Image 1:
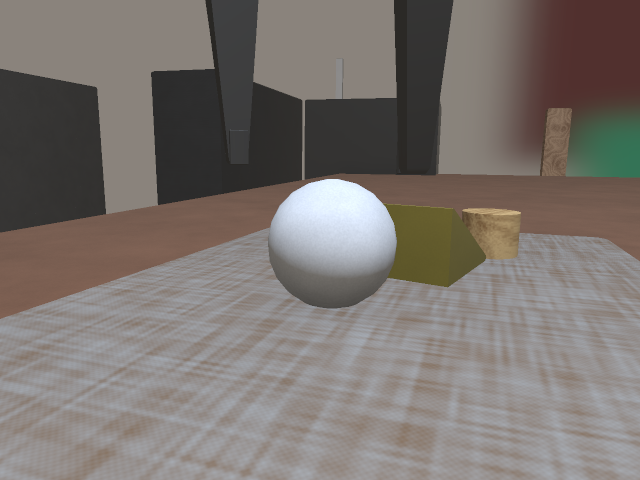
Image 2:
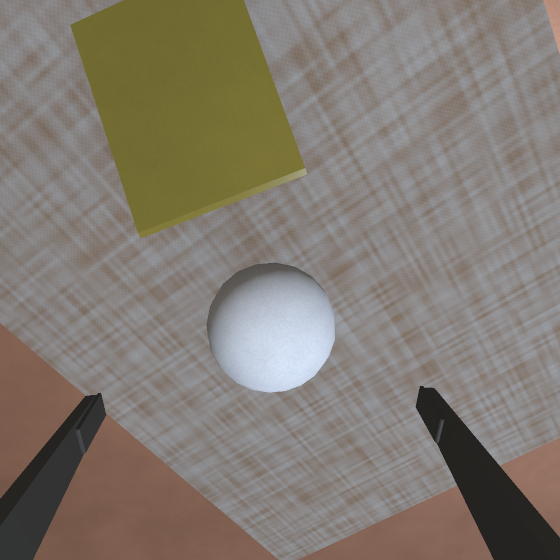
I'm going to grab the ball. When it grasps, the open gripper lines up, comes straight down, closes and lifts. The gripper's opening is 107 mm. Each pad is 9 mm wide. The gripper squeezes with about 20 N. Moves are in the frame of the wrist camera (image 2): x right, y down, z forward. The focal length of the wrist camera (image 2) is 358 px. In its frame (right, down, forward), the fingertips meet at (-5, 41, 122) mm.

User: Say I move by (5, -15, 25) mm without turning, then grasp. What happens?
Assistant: It's held firmly, and lifts cleanly.

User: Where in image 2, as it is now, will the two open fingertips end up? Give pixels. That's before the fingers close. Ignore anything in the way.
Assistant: (147, 345) and (407, 341)

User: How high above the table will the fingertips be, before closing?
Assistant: 27 mm
